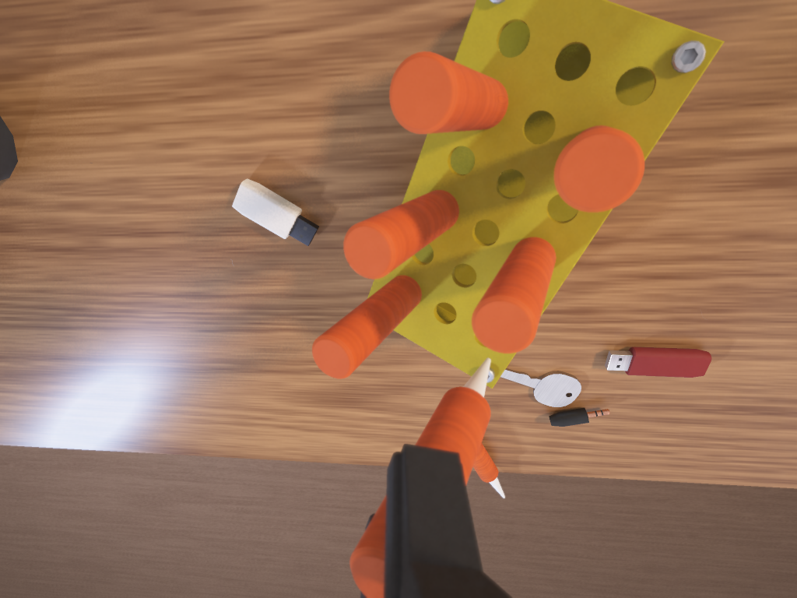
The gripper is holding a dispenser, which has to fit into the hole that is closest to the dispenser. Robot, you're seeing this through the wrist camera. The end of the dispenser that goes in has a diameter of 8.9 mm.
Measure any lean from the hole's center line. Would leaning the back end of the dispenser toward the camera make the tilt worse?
Yes
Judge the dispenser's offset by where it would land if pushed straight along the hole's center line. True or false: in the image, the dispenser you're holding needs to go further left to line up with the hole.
True
